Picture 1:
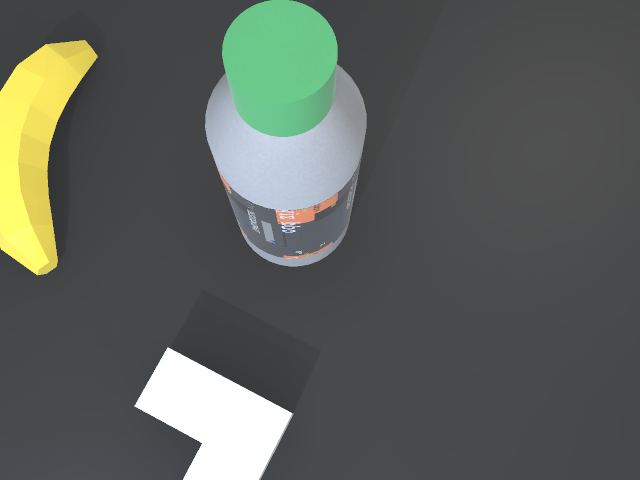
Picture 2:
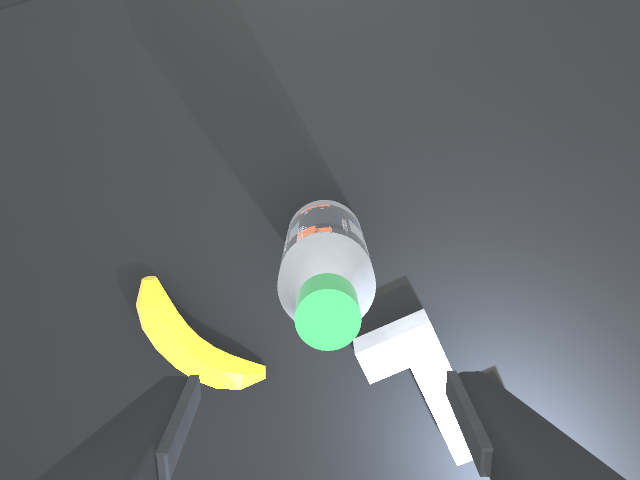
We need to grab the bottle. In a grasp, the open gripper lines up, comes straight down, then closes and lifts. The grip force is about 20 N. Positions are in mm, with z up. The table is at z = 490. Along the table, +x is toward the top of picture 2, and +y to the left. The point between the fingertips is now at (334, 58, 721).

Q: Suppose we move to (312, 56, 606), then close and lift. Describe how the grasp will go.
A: It's held firmly, and lifts cleanly.

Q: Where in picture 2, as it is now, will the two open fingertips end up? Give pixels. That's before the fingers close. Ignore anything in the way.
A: (259, 295) and (389, 293)

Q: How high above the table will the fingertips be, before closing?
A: 116 mm

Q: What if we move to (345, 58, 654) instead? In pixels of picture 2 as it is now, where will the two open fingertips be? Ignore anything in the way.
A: (238, 257) and (405, 254)

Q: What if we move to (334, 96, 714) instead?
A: (51, 372) and (285, 368)

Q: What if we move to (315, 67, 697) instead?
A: (189, 402) and (390, 399)
